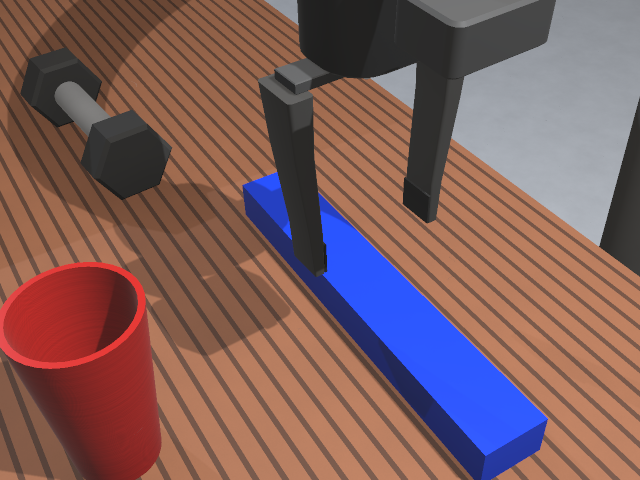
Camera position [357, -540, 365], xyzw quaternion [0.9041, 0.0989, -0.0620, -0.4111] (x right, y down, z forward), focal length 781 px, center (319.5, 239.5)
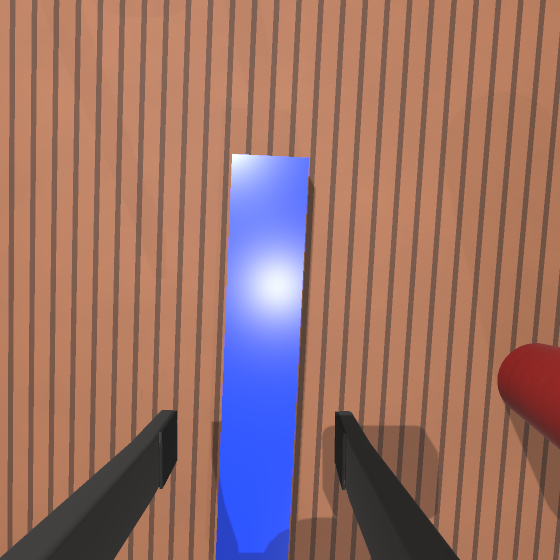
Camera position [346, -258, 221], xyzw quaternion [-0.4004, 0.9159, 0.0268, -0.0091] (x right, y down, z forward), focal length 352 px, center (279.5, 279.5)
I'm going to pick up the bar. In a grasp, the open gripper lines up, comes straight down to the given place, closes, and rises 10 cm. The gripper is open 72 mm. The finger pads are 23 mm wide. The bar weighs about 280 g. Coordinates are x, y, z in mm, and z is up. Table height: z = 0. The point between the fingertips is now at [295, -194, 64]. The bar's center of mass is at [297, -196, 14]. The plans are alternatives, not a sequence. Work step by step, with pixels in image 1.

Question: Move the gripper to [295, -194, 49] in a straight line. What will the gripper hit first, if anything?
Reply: Path of the gripper's tip: [366, 236] to [366, 255]
Height above the table: 64 mm to 49 mm
Nothing is in the way.
Answer: Nothing

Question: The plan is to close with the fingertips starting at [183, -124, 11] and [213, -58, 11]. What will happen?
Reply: Open fingertips: [233, 209] and [296, 163]
Their height above the table: 11 mm
Way in: clear.
The fingers overlap it by 16 mm from their tips.
They meet a corner or a slope.
That's too steep for friction to hold.
Answer: It slips out as the fingers close.

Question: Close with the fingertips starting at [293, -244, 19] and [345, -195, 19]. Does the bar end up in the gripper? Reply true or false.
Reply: Open fingertips: [347, 348] and [447, 301]
Their height above the table: 19 mm
Way in: clear.
The fingers overlap it by 8 mm from their tips.
Width at the pads: 41 mm
Once gripped, the pads press on it head-on.
Weight: about 280 g
Center of mass: [369, 298], 33 mm horizontally from the middle of where it's gripped
The pads can hold that.
Answer: true
